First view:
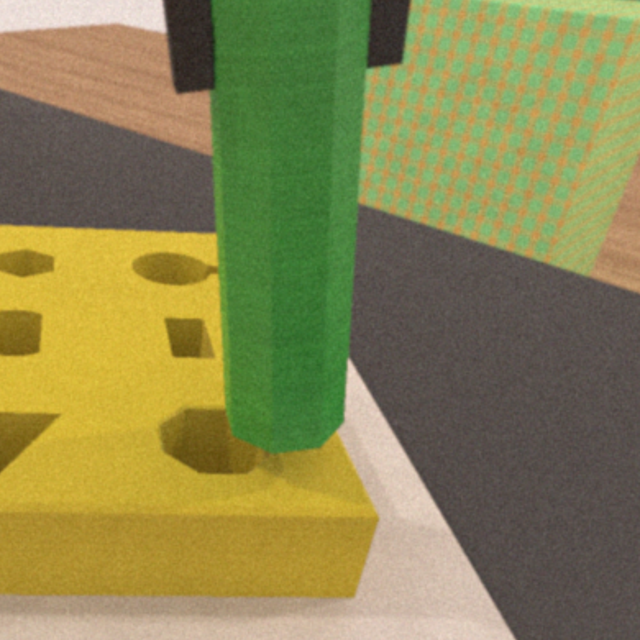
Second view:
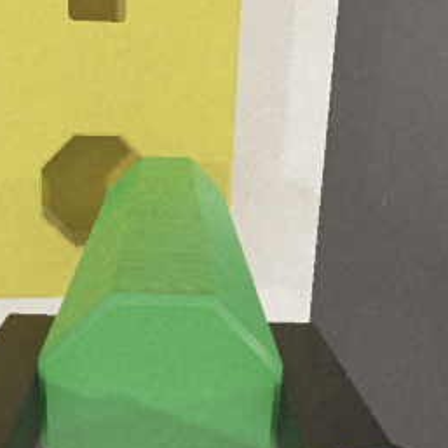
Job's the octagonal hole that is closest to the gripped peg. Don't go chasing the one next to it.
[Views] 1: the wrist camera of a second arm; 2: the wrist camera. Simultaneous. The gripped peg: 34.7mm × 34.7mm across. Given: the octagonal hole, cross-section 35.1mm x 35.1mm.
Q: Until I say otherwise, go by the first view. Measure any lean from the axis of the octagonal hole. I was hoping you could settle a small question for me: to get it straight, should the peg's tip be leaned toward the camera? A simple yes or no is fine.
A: Yes
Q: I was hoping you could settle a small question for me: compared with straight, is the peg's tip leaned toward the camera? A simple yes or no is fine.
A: No
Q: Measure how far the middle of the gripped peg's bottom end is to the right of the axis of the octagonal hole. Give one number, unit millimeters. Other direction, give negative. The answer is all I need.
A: +20
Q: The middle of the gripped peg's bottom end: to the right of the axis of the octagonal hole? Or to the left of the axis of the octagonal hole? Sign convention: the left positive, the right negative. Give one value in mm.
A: -20
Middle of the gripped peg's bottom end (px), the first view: (283, 417)
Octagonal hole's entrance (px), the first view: (214, 437)
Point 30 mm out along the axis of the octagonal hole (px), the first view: (227, 360)
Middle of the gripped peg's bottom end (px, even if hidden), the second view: (165, 213)
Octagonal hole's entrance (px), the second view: (97, 193)
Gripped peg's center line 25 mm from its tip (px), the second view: (165, 232)
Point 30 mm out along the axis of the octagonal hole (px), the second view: (107, 207)
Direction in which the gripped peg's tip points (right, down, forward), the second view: [0.00, -0.37, 0.93]
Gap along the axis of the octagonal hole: 12 mm
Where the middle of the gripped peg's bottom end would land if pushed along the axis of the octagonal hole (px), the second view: (159, 207)
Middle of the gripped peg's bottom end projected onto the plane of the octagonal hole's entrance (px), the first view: (276, 447)
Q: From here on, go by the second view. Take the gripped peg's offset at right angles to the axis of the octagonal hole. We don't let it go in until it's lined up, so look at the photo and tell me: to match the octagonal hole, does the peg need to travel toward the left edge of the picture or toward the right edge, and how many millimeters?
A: Toward the left edge, 20 mm
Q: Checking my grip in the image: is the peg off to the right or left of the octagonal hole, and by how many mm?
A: Right, 20 mm
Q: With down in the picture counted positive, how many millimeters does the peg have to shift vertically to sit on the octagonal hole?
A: -5 mm
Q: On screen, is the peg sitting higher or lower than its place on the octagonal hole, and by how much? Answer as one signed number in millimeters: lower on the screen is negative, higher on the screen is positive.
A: -5 mm
